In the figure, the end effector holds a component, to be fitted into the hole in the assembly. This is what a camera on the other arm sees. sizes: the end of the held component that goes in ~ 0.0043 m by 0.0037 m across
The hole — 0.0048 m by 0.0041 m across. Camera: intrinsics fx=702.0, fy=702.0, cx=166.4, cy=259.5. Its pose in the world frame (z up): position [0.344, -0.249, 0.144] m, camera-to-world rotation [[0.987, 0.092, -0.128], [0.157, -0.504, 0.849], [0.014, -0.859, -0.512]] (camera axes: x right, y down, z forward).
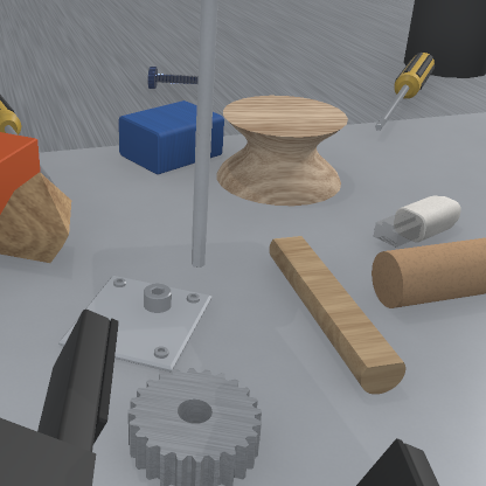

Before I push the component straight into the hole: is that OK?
No. Move the component 13.0 mm left and 21.9 mm farther from the camera. Then push it straight in.
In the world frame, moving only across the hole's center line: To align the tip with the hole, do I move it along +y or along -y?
+y
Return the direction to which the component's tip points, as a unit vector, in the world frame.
[0.00, 0.01, -1.00]
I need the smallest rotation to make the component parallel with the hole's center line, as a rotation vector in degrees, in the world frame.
[0, 0, 0]
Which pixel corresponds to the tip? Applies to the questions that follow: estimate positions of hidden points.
(198, 264)
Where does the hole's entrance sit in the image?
(157, 290)
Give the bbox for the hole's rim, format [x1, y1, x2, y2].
[151, 287, 163, 294]
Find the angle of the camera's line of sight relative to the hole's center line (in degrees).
57 deg
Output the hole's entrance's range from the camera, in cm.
24.6 cm
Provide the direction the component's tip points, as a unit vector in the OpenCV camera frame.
[-0.01, 0.86, 0.52]
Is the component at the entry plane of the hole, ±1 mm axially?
No
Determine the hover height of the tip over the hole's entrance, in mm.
24.2 mm
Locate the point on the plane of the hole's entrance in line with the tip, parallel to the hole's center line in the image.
(195, 328)
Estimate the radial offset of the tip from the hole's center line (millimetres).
25.5 mm
